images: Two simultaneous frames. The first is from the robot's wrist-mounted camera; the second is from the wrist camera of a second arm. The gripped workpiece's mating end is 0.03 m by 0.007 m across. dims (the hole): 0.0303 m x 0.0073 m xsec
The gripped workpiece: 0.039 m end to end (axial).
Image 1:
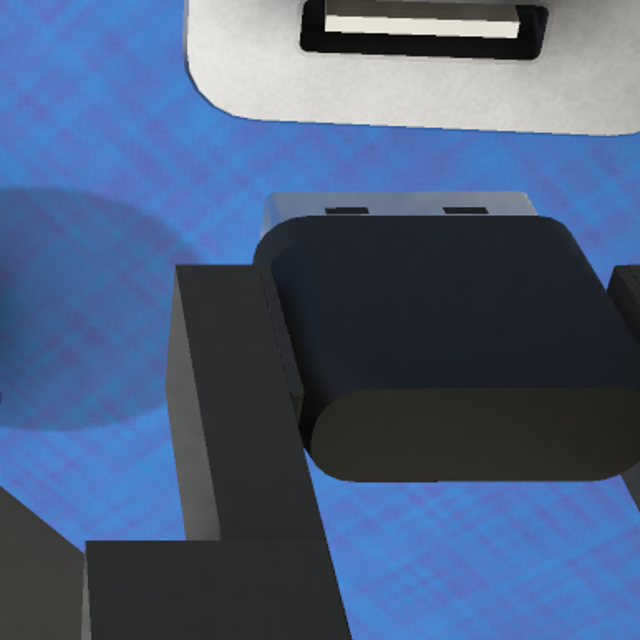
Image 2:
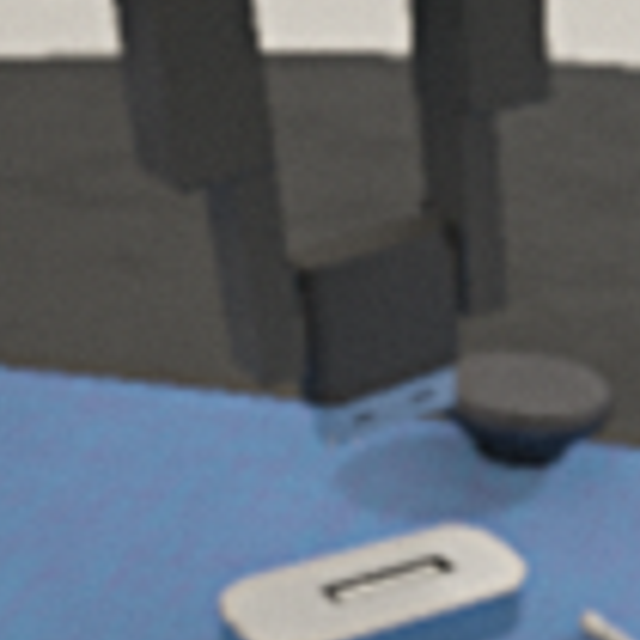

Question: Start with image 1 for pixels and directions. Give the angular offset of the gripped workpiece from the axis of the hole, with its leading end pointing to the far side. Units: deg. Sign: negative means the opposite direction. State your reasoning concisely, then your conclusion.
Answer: If it were straight, the gripped workpiece would be seen about 30° from end-on
It's seen about 34° from end-on
Its rear end leans 34 - 30 = 4° to the far side, so its leading end points to the near side
Answer: -4

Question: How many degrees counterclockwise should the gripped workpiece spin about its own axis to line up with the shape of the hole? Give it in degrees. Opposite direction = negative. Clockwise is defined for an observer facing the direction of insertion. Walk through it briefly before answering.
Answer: Across its leading end, its midline runs from (262, 217) to (522, 217)
Matched to the hole, that would run from (261, 221) to (523, 213)
So it's rolled about 2° clockwise
Answer: +2

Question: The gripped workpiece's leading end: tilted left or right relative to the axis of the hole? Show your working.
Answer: Leading end at (392, 217)
30 mm back along its center line: (458, 376)
If it were straight, that would be at (404, 372)
The difference has a component of 52.6 px right
At about 10.66 px/mm, that's 52.6 / 10.66 = 4.9 mm
Its rear end leans asin(4.9 / 30) = 9° that way, so its leading end points left
Answer: left

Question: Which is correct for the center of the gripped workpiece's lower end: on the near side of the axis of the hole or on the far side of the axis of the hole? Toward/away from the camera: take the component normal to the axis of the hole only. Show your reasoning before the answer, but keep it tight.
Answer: Image 1: leading end at (392, 217), hole at (421, 29)
Image 2: leading end at (386, 419), hole at (389, 578)
Let g be the gap along the axis, d the offset away from image 1's camera, and s the offset to the right in image 1
s ≈ -5.8 mm
In image 1 it looks 20.1 mm out along the axis: 0.4 g + 0.92 d + 0.04 s = 20.1
In image 2 it looks 32.2 mm out along the axis: 0.86 g + 0.35 d - 0.37 s = 32.2
Solving: g = 31.5 mm, d = 8.4 mm
Answer: far side
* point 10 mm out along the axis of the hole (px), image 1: (426, 62)
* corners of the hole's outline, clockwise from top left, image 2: (317, 588), (439, 554), (458, 569), (334, 604)
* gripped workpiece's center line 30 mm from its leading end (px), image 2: (371, 284)
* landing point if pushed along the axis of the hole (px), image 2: (379, 554)
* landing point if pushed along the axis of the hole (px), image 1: (382, 97)

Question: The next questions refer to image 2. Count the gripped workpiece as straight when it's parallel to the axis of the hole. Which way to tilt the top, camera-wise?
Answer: Away from the camera.

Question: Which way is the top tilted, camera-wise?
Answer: Toward the camera.
